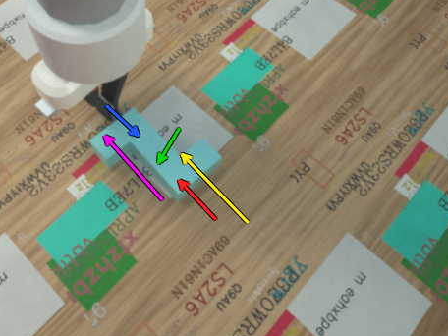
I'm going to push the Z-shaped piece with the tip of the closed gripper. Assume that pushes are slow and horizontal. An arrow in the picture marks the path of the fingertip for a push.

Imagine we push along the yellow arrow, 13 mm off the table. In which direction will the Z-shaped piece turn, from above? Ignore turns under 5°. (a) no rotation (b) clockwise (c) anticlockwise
c
